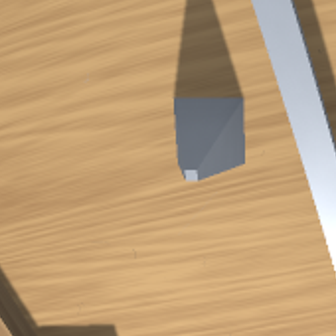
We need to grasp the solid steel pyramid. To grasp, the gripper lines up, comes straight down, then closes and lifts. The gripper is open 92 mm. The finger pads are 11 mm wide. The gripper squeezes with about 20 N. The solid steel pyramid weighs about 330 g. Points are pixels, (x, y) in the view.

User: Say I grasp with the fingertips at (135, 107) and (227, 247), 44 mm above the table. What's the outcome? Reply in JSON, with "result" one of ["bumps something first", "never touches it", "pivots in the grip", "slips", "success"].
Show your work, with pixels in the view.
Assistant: Way in: clear.
The fingers overlap it by 10 mm from their tips.
They meet a corner or a slope.
That's too steep for friction to hold.
Answer: {"result": "slips"}
